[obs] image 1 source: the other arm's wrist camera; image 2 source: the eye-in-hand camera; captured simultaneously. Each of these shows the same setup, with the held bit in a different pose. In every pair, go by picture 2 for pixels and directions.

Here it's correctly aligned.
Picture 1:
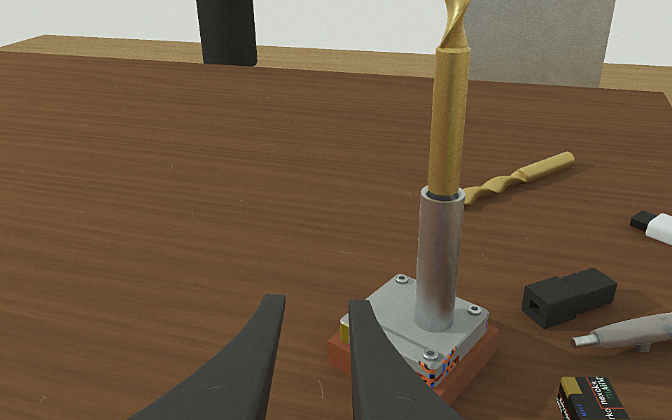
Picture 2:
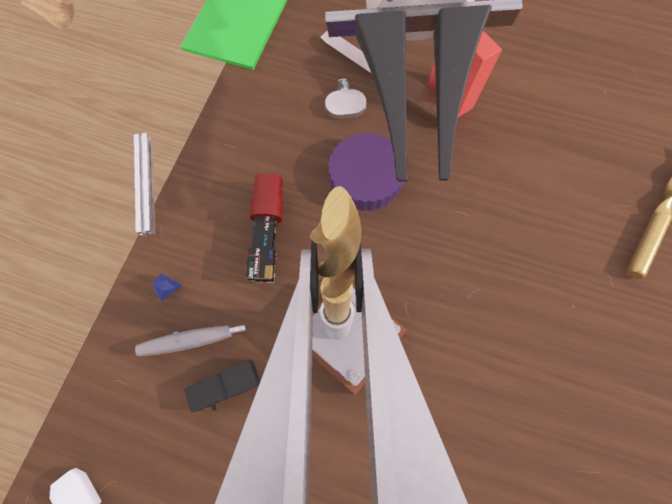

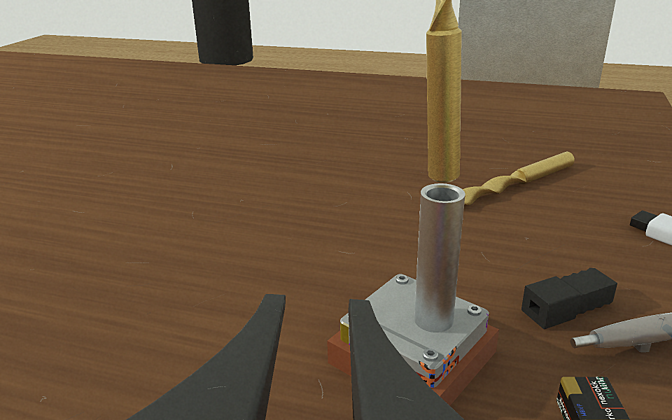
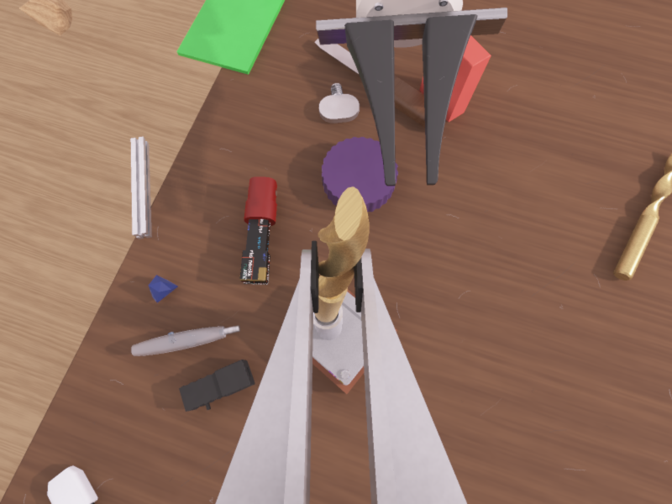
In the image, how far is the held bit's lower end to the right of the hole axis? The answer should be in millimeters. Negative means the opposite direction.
0.0
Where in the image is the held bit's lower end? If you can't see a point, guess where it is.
(326, 310)
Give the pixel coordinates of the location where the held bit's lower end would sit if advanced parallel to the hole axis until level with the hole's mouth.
(326, 312)

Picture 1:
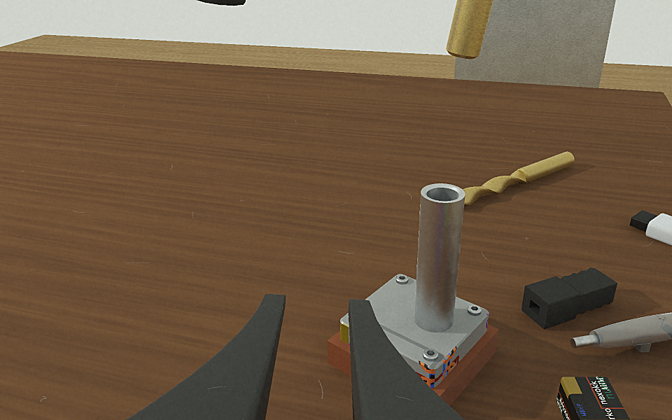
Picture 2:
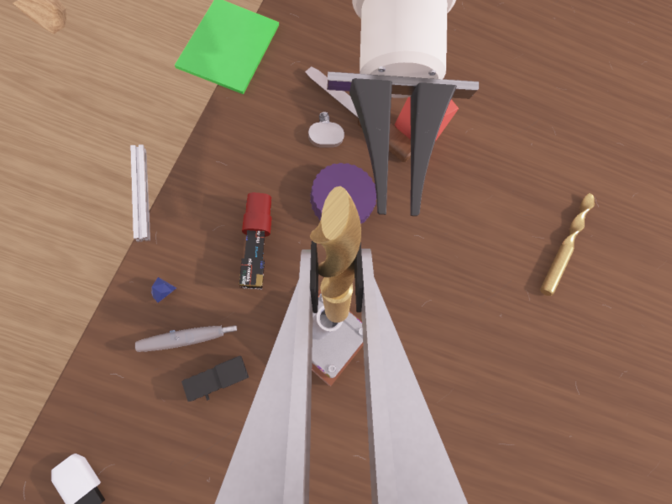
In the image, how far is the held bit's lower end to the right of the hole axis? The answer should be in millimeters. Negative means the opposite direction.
-3.9
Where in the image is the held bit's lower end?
(337, 311)
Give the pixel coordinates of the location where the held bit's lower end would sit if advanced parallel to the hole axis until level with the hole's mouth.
(323, 323)
